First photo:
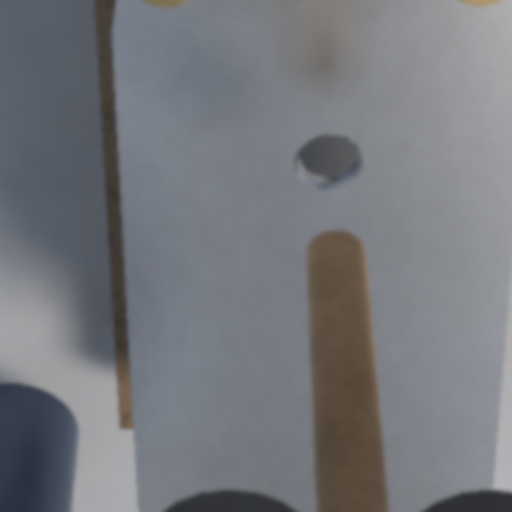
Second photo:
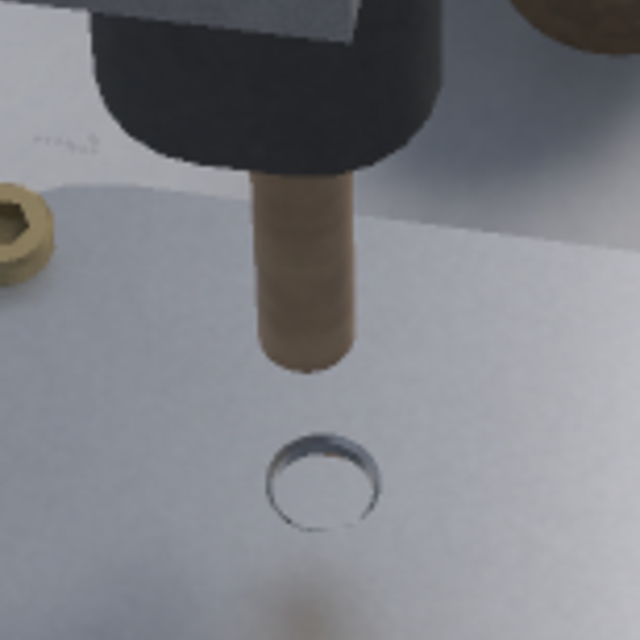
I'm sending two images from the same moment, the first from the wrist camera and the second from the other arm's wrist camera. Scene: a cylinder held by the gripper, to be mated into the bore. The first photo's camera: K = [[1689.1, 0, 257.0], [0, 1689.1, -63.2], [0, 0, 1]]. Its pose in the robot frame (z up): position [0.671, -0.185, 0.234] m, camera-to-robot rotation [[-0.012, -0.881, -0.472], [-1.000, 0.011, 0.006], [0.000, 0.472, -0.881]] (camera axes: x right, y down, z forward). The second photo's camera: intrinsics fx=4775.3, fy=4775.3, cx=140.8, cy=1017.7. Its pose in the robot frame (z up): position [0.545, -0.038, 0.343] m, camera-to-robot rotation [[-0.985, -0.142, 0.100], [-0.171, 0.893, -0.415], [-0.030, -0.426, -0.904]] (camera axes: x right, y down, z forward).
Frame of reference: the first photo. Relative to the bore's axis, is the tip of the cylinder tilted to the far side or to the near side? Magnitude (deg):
far side, 1°

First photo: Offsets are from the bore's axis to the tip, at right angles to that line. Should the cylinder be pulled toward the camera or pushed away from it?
pushed

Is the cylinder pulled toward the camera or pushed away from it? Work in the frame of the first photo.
pulled

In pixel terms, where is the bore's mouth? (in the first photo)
x=328, y=161

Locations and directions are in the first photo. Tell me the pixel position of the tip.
x=335, y=249

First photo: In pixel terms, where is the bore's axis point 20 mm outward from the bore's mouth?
x=336, y=288

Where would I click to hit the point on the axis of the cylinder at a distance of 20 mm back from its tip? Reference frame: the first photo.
x=345, y=396

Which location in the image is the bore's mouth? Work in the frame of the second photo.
x=323, y=483

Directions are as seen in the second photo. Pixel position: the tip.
x=307, y=339

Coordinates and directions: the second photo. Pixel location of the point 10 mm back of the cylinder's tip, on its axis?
x=303, y=240

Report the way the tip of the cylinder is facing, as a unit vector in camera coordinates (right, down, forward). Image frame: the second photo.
[0.05, 0.43, 0.90]

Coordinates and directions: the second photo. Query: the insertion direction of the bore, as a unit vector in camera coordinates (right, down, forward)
[0.03, 0.43, 0.90]

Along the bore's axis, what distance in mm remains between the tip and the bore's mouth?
16 mm

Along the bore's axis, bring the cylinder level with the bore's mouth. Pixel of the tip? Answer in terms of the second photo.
x=306, y=479

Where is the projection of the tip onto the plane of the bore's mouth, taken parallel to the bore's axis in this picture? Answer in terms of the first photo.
x=329, y=153
